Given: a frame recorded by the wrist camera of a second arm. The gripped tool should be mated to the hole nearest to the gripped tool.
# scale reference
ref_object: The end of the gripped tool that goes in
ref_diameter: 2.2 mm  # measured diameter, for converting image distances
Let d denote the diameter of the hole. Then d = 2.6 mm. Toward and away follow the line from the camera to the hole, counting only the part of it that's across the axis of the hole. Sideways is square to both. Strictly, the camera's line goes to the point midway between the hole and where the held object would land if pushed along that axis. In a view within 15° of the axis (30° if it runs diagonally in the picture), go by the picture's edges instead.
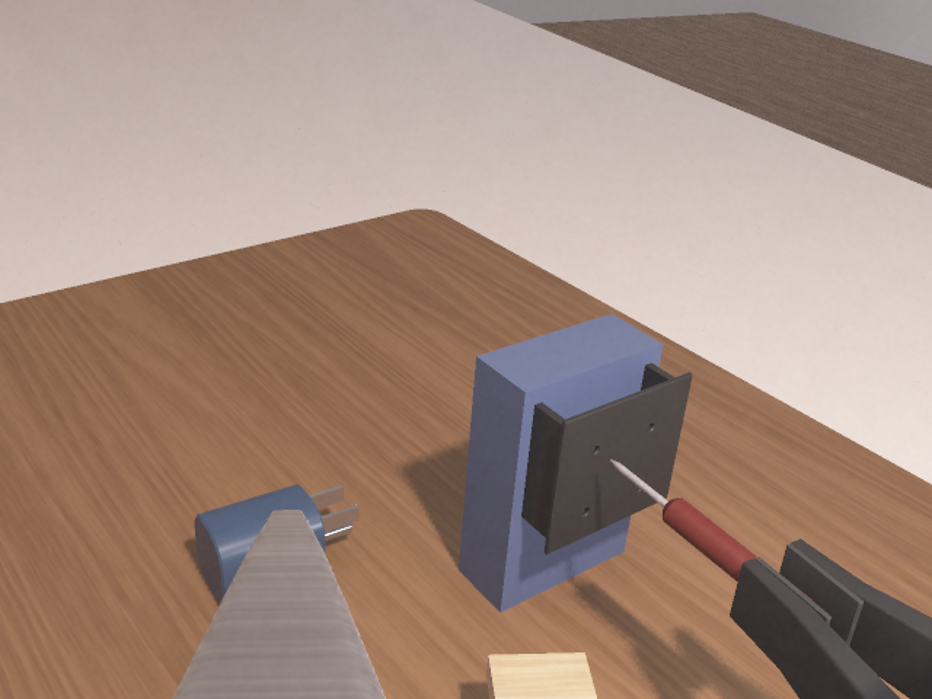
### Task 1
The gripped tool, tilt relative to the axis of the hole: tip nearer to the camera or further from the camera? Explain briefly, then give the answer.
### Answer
Tip at [610, 459]
30 mm back along its center line: [685, 519]
If it were straight, that would be at [682, 513]
The difference has a component of 7.0 px further from the camera
At about 1.67 px/mm, that's 7.0 / 1.67 = 4.2 mm
Its rear end leans asin(4.2 / 30) = 8° that way, so its tip points nearer to the camera
Answer: nearer

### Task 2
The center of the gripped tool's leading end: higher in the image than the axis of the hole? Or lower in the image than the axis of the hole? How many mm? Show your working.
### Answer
Tip at [610, 459], hole at [595, 450]
Gap along the axis ≈ 6.3 mm
Pushed straight in, it lands at [596, 449]
Its miss has a component of 1.4 px toward the top of the picture
Scale that way ≈ 3.22 px/mm
Offset = 1.4 / 3.22 = 0.4 mm
Answer: higher, 0.4 mm
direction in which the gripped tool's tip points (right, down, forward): [-0.63, -0.51, 0.59]
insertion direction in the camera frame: [-0.58, -0.43, 0.69]
